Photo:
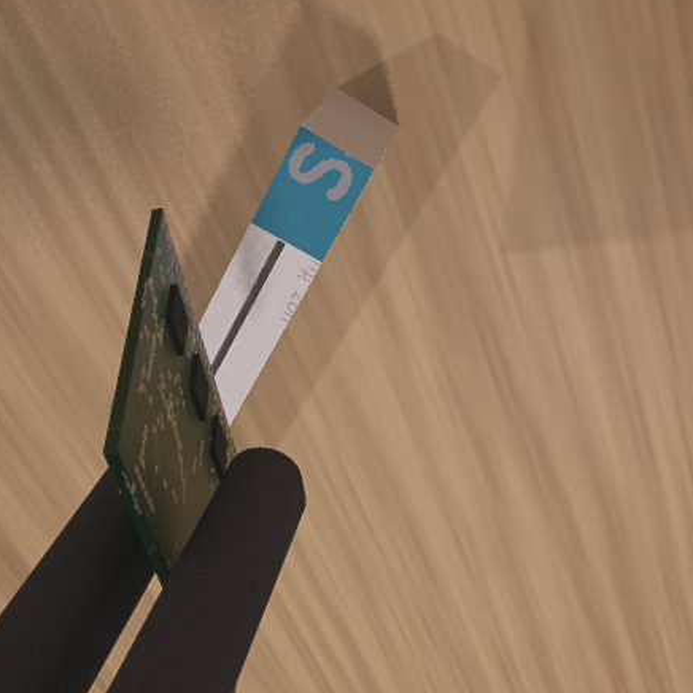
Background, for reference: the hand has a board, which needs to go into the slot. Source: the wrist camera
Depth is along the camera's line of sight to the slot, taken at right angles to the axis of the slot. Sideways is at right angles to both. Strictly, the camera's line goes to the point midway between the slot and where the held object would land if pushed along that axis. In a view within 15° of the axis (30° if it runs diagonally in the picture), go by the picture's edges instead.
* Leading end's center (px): (203, 358)
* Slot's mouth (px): (225, 347)
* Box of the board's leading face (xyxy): [154, 213, 243, 472]
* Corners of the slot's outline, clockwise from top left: (276, 241), (284, 246), (180, 440), (172, 436)
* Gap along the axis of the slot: 0.0391 m
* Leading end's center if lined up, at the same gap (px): (158, 445)
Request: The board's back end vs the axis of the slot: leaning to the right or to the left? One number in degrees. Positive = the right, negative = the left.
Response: 17
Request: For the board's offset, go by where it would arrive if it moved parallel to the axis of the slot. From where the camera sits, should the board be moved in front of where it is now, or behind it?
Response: behind
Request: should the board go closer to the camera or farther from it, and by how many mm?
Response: farther from the camera, 22.7 mm
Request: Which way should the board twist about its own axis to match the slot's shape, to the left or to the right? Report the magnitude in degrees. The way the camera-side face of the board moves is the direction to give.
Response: 33 degrees right
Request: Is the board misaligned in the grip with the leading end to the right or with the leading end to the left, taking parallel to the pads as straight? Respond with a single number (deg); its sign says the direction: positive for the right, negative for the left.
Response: -14
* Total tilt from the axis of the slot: 17 degrees
